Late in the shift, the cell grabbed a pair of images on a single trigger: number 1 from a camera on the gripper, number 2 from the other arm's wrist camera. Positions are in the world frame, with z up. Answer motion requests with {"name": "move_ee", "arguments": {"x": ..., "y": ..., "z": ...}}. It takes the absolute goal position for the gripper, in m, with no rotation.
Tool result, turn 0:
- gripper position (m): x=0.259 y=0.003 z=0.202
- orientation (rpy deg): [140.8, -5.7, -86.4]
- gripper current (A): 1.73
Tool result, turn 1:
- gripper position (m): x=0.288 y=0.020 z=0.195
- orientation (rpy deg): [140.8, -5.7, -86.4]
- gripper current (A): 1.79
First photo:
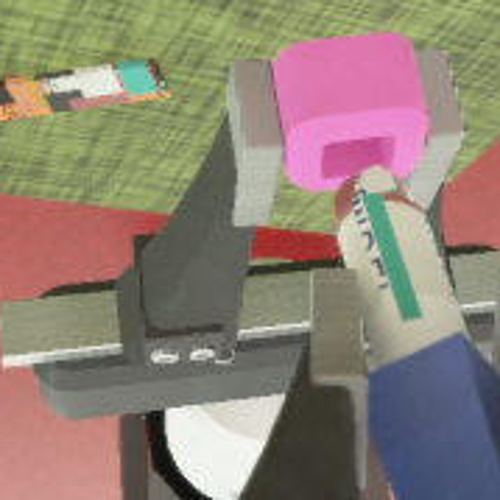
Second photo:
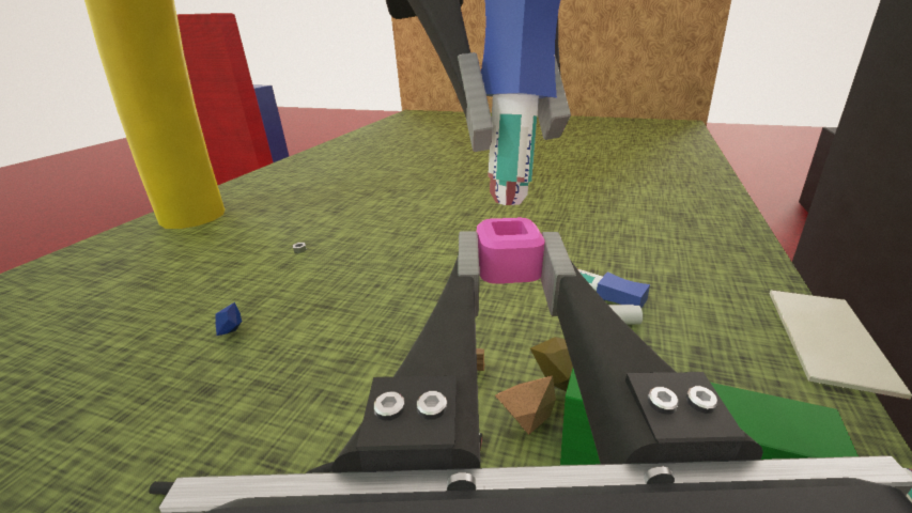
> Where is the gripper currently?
x=0.288 y=0.020 z=0.195
